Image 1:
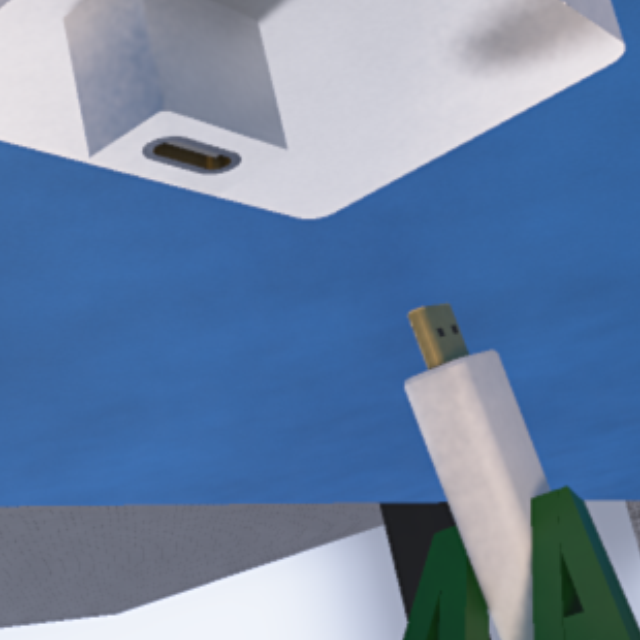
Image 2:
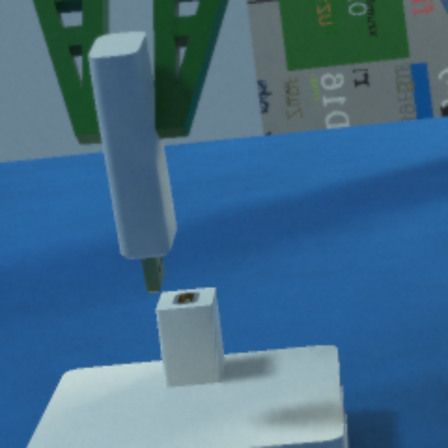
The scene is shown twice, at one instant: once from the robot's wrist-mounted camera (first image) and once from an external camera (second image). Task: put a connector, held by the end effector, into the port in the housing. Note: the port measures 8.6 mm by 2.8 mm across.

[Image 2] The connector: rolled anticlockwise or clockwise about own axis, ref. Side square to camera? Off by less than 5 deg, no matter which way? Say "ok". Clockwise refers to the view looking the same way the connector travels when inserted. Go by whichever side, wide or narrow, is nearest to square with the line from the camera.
clockwise

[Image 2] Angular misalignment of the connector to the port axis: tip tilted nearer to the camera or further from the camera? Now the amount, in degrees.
further, 13 deg

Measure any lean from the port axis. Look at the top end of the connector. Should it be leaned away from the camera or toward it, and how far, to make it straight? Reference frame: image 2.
Away from the camera, 13 degrees

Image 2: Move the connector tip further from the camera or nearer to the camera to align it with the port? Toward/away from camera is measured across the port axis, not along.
further

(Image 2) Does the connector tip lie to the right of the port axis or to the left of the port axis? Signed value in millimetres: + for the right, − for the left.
-4.8

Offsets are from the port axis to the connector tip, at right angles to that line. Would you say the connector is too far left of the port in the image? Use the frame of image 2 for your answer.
Yes

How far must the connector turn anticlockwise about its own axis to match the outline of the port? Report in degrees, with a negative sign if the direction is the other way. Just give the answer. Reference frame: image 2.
+5

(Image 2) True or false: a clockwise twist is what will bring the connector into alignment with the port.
False

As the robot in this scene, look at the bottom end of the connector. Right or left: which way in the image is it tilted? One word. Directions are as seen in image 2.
right

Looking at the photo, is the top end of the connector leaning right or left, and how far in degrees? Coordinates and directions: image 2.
Left, 2°
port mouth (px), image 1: (193, 155)
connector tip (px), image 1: (428, 307)
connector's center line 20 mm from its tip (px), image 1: (490, 470)
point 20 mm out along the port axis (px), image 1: (237, 361)
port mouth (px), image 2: (186, 298)
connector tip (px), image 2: (156, 282)
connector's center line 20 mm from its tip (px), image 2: (137, 169)
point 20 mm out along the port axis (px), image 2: (172, 190)
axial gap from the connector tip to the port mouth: 10.2 mm
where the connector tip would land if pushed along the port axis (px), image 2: (163, 343)
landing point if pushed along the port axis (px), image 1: (407, 226)

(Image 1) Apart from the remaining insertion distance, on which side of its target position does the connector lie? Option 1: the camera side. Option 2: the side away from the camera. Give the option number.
2
